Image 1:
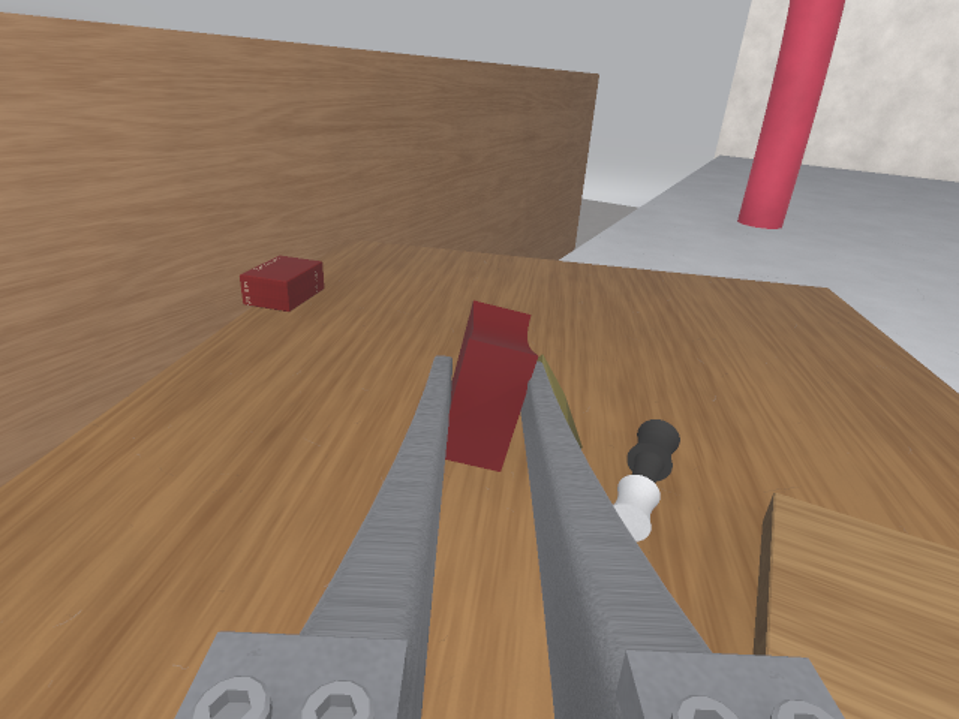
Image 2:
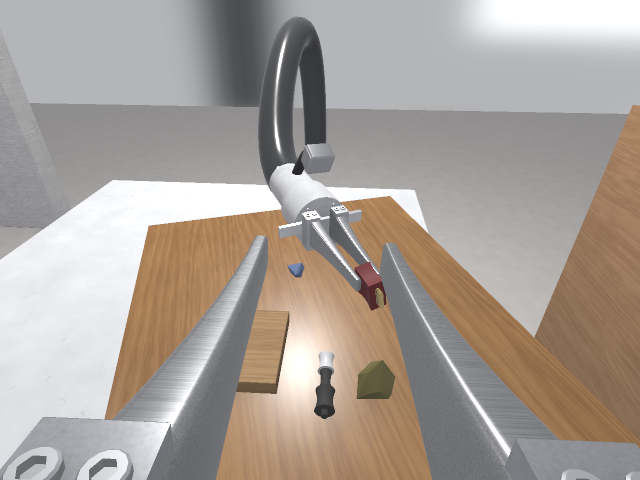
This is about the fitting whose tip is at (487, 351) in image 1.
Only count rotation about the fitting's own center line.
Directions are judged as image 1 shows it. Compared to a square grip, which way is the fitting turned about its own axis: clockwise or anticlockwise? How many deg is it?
11° clockwise
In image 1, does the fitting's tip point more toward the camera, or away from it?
Away
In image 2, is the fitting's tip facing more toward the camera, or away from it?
Toward
